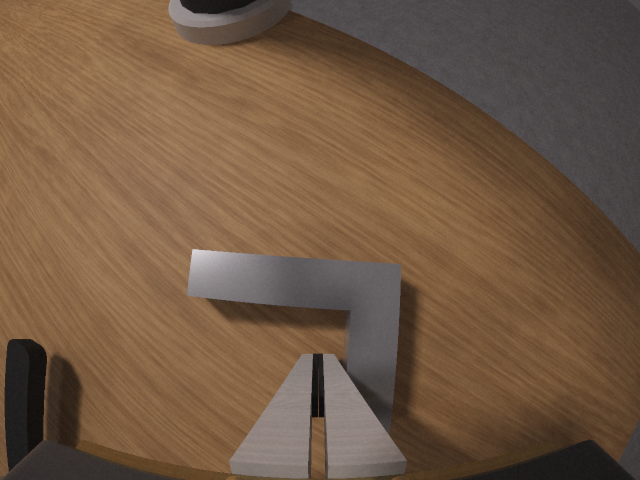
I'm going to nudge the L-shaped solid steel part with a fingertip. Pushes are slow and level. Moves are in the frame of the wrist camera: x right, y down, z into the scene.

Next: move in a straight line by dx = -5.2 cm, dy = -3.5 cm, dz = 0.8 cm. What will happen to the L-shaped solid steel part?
It slides, and turns clockwise by about 10° (seen from above).

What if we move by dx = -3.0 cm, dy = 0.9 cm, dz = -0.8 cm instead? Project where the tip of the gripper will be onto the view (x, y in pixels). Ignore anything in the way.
[248, 386]
